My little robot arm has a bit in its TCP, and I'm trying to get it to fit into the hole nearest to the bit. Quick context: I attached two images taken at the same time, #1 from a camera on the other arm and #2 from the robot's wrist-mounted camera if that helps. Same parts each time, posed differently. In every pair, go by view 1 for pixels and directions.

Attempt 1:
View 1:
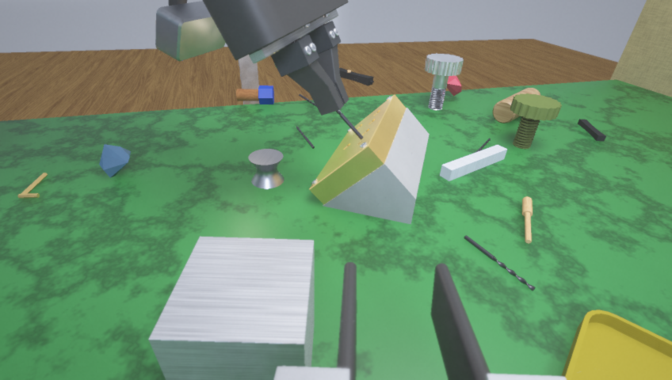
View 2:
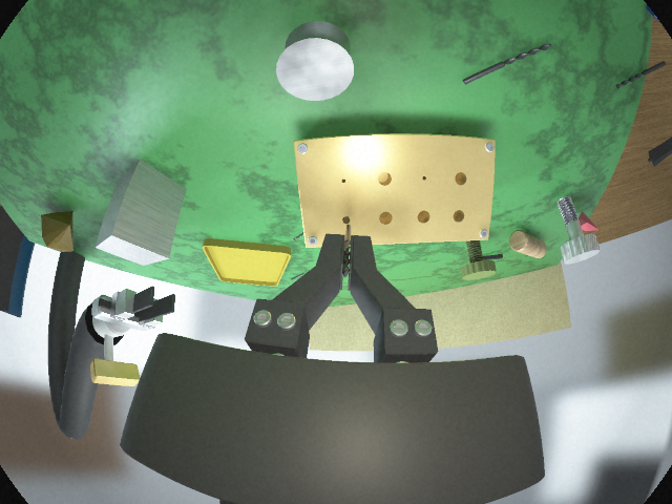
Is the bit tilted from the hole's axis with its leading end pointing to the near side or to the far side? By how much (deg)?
0°

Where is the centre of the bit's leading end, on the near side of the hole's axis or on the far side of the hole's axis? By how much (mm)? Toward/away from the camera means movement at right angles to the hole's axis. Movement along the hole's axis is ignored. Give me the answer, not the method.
0.6 mm to the near side

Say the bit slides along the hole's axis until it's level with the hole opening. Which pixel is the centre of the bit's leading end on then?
x=363, y=139

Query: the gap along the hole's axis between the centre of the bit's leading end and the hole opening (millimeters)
1.4

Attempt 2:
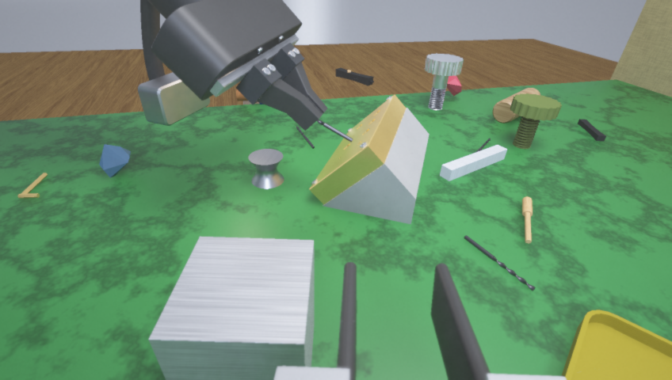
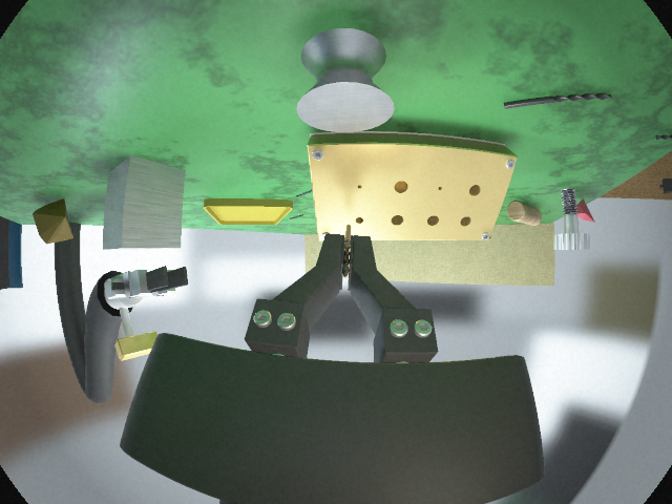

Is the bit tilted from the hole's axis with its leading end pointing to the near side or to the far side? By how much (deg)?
9° to the near side

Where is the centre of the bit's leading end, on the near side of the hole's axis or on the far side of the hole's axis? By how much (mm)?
6.0 mm to the near side

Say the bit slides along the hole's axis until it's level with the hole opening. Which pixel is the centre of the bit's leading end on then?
x=357, y=146

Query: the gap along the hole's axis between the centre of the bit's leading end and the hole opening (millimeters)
6.3

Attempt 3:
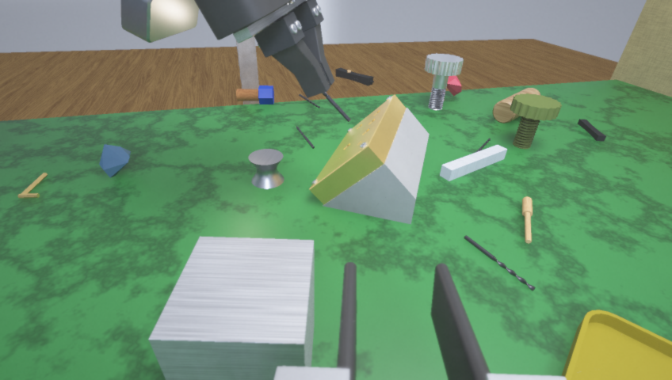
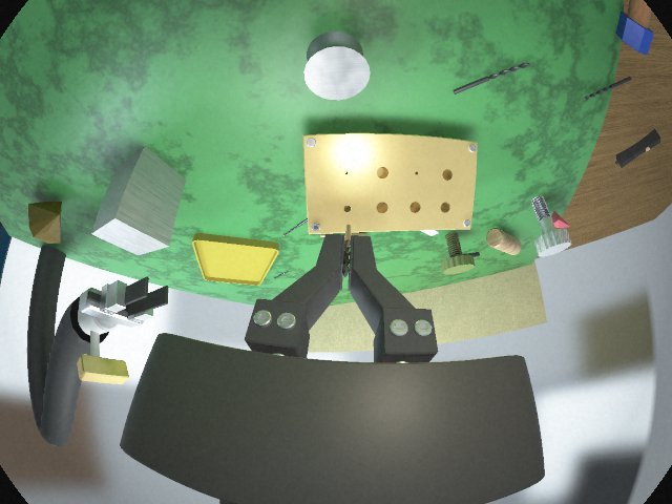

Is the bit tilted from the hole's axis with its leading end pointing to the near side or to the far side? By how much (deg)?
6° to the far side

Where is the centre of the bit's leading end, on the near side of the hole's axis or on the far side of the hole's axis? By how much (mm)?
3.8 mm to the near side

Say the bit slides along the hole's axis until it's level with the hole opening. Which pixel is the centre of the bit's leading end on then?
x=365, y=138

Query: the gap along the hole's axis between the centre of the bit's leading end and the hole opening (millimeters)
19.4

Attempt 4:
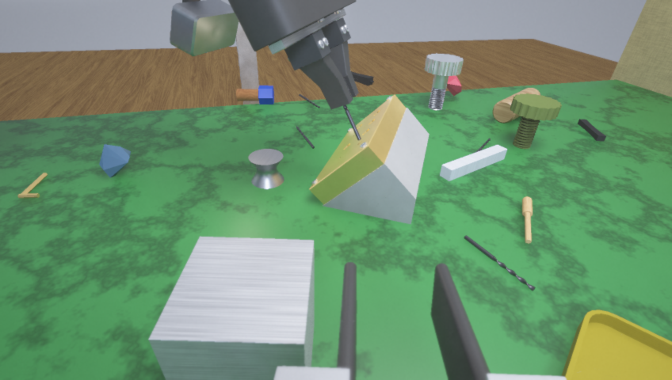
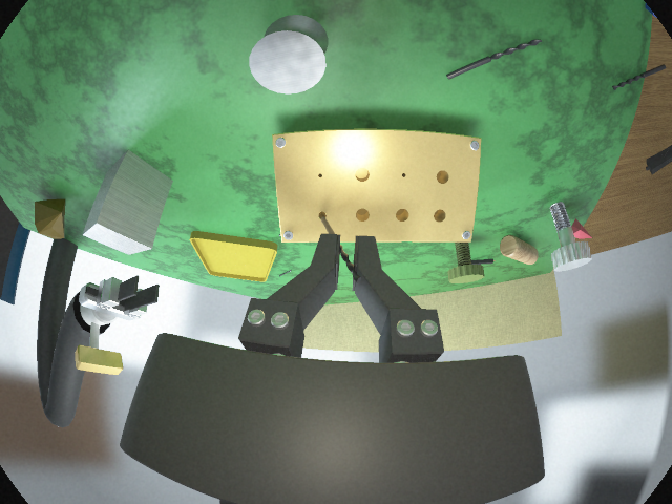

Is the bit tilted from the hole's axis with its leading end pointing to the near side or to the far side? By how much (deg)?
14° to the near side

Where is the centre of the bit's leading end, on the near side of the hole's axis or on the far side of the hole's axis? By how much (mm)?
0.1 mm to the near side

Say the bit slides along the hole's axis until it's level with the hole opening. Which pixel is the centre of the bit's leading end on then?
x=361, y=141

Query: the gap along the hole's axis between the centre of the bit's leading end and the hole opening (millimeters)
1.7
